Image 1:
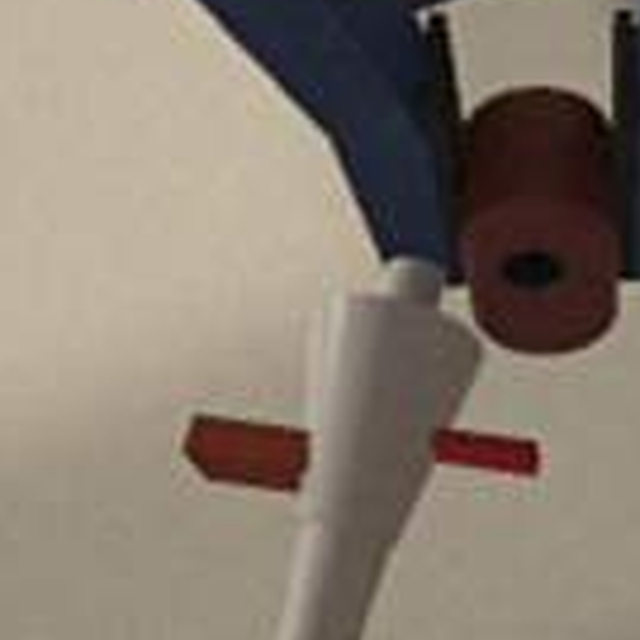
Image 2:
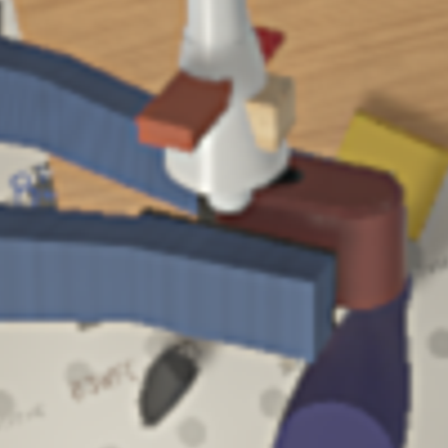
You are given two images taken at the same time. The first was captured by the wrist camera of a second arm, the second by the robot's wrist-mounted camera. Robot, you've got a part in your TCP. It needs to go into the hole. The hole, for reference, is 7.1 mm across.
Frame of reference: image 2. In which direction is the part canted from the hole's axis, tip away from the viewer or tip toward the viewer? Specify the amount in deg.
12° away

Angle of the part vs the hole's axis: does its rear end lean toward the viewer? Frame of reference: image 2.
Yes

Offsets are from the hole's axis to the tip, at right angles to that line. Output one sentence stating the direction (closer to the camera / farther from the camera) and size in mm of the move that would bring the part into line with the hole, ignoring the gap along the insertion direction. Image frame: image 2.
Move it 9.4 mm farther from the camera.

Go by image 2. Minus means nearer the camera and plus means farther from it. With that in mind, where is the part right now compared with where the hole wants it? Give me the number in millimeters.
-9.4 mm
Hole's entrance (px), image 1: (532, 270)
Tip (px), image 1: (417, 272)
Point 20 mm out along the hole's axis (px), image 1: (533, 438)
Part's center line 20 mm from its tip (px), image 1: (370, 450)
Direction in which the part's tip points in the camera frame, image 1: [0.14, -0.87, 0.47]
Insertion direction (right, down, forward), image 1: [-0.05, -0.84, 0.53]
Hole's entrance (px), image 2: (281, 176)
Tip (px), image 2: (230, 196)
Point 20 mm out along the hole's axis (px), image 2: (278, 54)
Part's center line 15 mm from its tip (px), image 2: (224, 111)
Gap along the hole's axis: 1.8 mm
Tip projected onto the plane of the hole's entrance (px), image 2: (230, 208)
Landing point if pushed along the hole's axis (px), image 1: (418, 257)
